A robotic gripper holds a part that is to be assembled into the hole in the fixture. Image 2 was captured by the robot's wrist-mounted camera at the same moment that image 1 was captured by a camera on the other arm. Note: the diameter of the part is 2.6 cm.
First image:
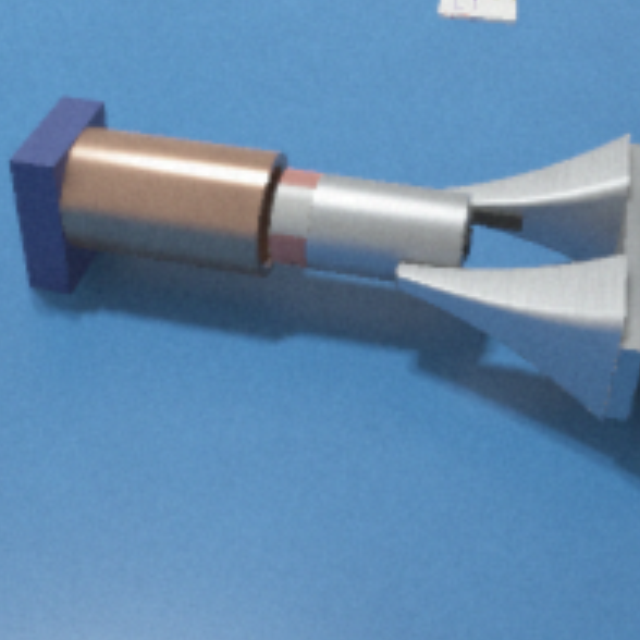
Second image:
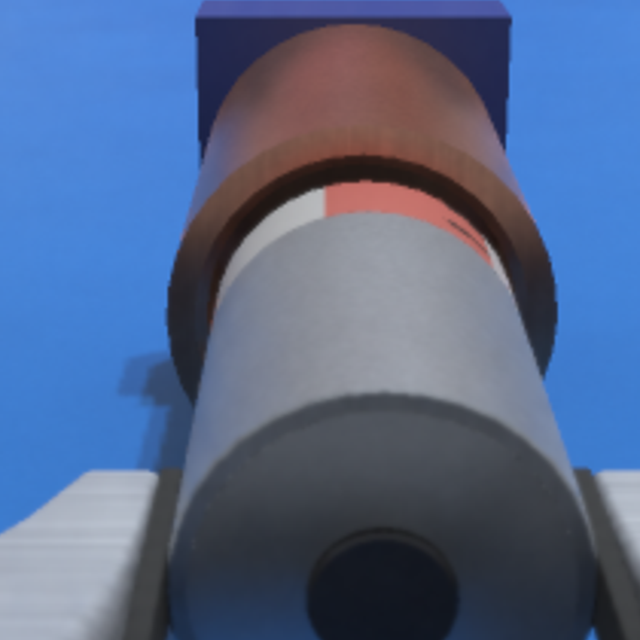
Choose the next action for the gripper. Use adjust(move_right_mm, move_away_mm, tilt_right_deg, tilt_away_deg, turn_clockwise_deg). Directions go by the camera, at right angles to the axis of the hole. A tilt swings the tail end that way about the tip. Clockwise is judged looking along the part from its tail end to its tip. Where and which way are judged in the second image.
adjust(-0.2, -0.1, 0, 0, 0)
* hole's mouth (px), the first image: (273, 215)
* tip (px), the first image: (281, 216)
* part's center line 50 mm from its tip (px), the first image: (465, 242)
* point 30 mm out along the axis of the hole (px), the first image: (383, 231)
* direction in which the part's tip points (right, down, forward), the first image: [-0.97, -0.13, 0.21]
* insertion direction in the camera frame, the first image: [-0.97, -0.13, 0.21]
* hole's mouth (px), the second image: (361, 320)
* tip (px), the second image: (364, 328)
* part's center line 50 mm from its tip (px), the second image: (382, 594)
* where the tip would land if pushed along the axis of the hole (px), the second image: (363, 321)
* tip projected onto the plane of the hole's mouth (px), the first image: (274, 215)
